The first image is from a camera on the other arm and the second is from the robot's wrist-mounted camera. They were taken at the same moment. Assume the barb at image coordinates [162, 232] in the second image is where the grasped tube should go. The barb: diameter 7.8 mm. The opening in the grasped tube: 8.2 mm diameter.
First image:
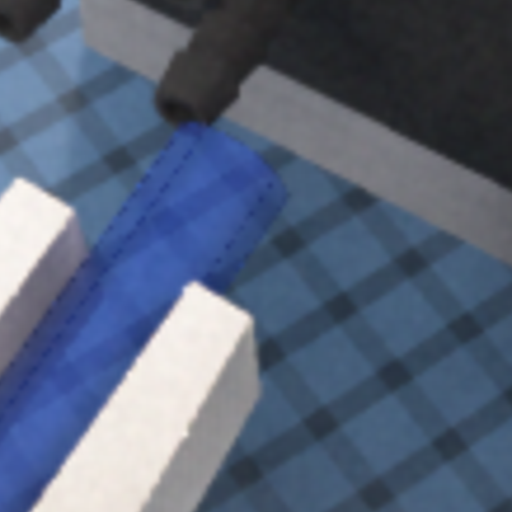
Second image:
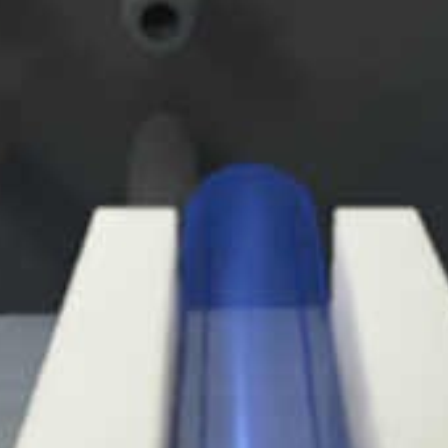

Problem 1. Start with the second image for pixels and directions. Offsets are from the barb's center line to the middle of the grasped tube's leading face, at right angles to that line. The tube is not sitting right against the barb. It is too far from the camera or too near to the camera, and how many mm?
Too near to the camera, by 2.4 mm.
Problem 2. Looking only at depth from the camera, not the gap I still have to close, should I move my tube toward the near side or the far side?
Toward the far side.
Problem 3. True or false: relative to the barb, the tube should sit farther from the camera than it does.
True
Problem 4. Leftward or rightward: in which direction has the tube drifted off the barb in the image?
Rightward
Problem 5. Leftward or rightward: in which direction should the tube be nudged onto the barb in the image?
Leftward
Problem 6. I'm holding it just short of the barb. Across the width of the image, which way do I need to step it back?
To the left.
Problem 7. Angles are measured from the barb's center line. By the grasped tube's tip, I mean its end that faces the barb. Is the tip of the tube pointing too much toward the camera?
Yes
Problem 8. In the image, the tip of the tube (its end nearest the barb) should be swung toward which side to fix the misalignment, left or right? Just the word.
left
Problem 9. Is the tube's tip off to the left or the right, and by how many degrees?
The right, 3°
